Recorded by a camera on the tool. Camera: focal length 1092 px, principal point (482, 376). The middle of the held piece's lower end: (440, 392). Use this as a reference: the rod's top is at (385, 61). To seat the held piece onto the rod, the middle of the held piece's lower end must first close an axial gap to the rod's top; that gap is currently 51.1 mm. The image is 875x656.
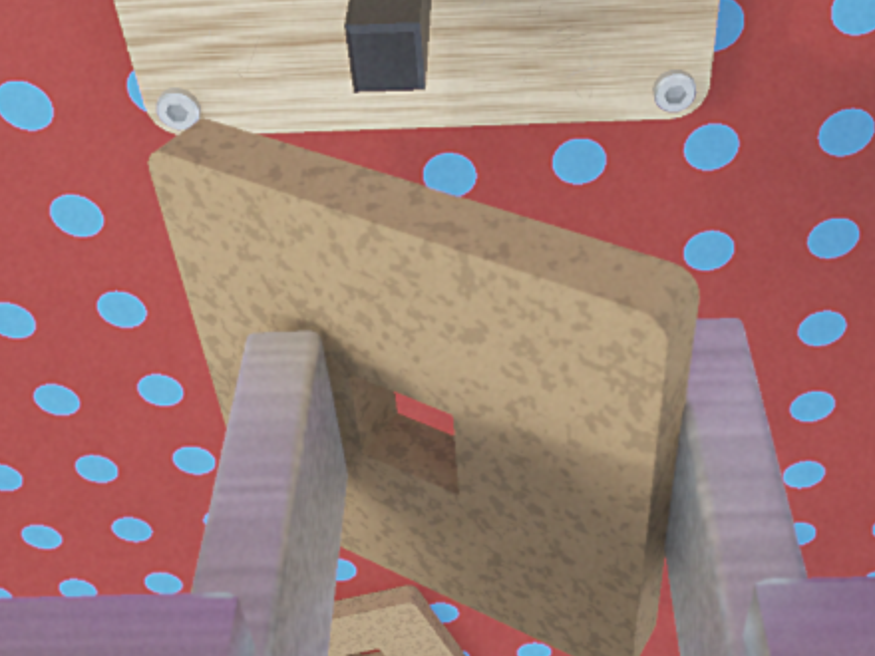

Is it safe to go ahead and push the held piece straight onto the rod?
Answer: Not yet. Tilt the held piece's rear end 30° right and 5° towards the camera, pivoting on its leading end. Move the held piece 8 mm left and 2 mm towards the camera. Then guide it straight on.

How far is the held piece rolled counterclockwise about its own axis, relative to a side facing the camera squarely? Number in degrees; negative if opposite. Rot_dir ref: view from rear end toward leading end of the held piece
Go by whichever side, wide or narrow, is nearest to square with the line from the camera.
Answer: +30
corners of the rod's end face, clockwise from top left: (350, 34), (413, 31), (419, 88), (358, 90)
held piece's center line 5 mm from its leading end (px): (409, 430)
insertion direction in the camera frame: [0.00, -0.71, 0.71]
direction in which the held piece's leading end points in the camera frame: [0.50, -0.62, 0.60]
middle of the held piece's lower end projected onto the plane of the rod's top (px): (451, 86)
